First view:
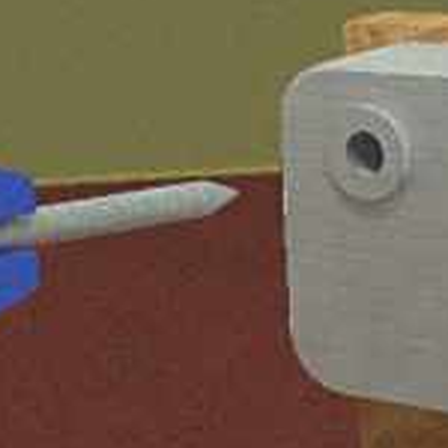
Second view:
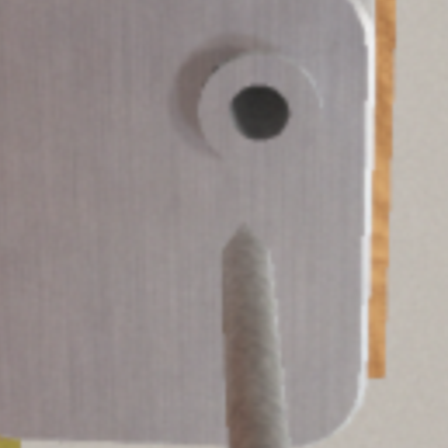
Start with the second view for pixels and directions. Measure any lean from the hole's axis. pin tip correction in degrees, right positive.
5
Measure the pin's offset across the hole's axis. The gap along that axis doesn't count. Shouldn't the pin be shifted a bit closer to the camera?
No
